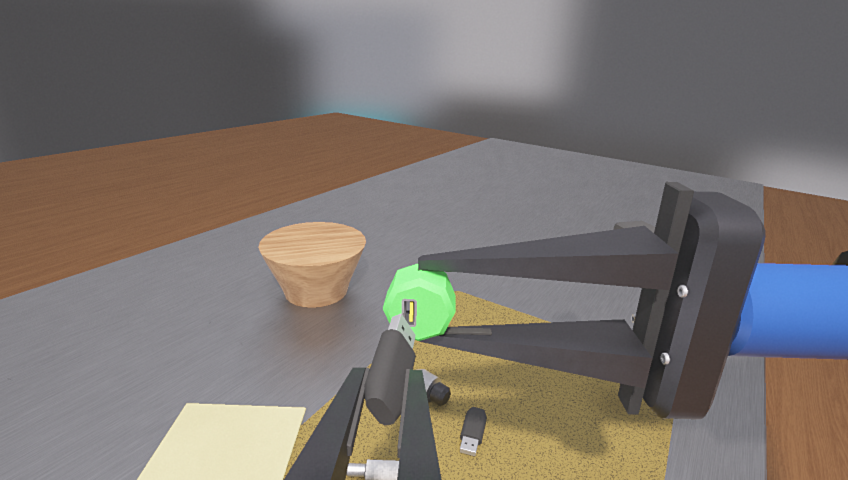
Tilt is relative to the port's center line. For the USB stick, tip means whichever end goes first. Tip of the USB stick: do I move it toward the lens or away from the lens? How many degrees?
Away from the lens, 6°

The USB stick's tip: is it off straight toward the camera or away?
Toward, by 6°.

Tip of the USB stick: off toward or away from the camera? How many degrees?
Toward, 6°

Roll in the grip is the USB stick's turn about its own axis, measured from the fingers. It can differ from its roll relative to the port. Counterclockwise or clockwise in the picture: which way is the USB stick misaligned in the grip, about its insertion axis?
counterclockwise

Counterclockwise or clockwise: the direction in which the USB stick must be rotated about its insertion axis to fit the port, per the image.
clockwise

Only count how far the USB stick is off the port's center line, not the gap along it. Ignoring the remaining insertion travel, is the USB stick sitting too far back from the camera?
No.

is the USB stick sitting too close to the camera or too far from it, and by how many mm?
too close to the camera, 5 mm

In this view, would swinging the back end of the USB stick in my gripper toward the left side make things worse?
Yes

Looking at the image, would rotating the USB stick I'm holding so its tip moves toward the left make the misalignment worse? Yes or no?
No

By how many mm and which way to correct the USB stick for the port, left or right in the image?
1 mm right

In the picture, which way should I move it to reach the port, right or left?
right

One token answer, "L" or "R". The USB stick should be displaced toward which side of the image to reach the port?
R
